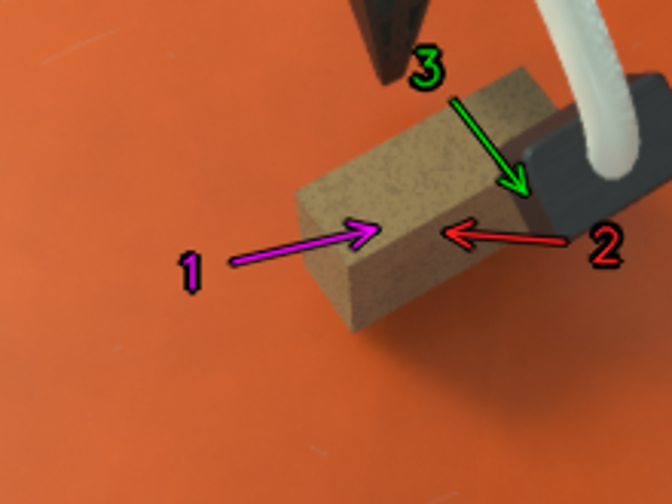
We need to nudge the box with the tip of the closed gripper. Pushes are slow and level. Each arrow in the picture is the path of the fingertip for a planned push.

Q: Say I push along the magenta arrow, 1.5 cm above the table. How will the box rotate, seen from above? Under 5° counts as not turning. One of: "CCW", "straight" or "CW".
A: straight
